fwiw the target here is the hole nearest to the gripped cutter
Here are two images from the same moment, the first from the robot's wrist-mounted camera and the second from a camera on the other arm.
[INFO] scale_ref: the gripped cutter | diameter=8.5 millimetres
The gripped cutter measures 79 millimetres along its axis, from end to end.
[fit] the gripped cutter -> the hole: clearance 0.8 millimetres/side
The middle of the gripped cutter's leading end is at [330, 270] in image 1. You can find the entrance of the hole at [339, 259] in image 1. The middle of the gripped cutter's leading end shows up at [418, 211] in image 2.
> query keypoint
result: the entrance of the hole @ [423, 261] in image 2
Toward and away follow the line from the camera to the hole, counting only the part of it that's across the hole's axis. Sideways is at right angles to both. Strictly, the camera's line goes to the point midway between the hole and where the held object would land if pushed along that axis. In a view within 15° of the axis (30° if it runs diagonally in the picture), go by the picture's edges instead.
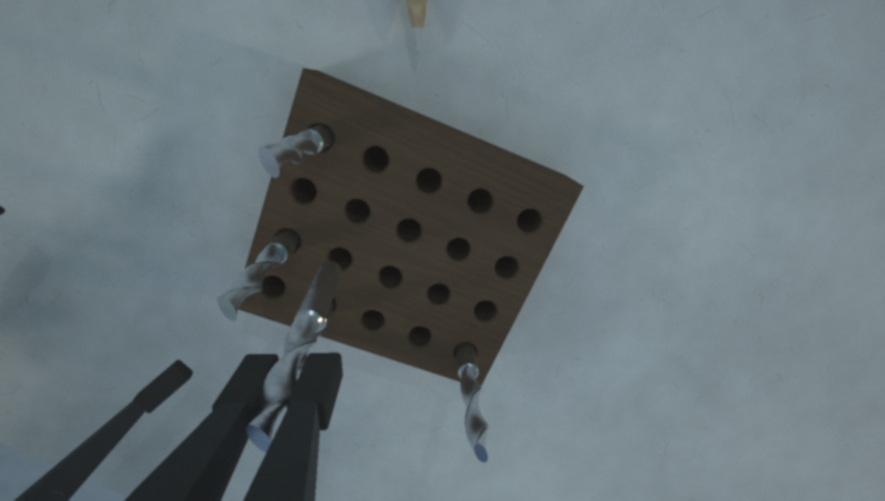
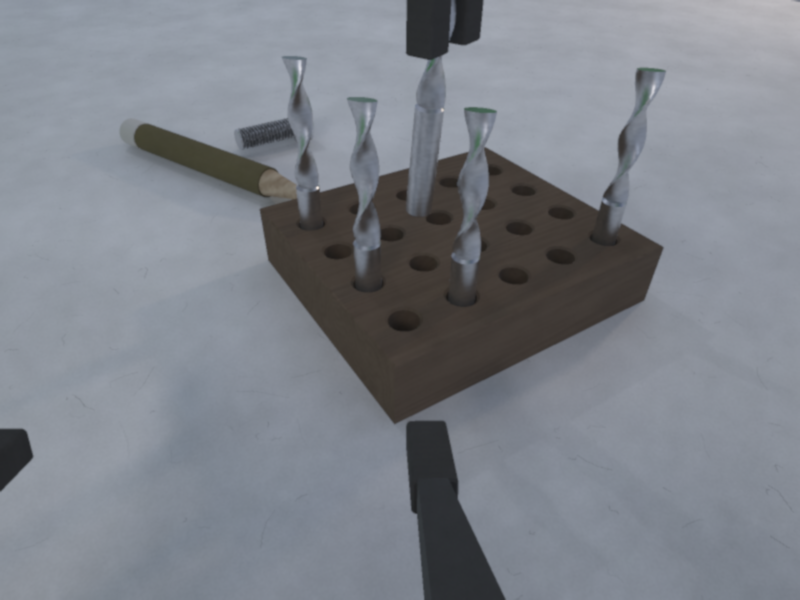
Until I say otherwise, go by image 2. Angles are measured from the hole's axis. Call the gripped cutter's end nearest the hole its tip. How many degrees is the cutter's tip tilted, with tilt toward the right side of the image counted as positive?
-4°
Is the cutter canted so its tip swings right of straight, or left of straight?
Left
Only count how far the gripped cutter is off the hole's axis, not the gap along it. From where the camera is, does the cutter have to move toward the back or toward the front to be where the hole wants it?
front
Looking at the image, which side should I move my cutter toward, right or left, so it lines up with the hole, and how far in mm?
Right, 2.4 mm
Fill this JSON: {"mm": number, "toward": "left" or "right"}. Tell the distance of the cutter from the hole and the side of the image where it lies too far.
{"mm": 2.4, "toward": "left"}
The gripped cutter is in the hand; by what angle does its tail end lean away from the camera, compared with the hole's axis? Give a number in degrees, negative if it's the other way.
-3
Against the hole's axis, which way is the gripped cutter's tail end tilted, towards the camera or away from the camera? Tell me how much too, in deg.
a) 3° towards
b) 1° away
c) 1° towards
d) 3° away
a
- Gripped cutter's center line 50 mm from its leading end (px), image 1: [295, 353]
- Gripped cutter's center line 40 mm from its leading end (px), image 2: [431, 89]
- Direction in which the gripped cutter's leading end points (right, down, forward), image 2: [-0.07, 0.75, 0.66]
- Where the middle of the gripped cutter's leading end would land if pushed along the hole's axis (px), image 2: [416, 258]
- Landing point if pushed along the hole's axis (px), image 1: [339, 253]
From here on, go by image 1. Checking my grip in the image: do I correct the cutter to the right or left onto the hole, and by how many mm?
Right, 1.3 mm
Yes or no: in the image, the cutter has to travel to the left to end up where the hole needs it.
No
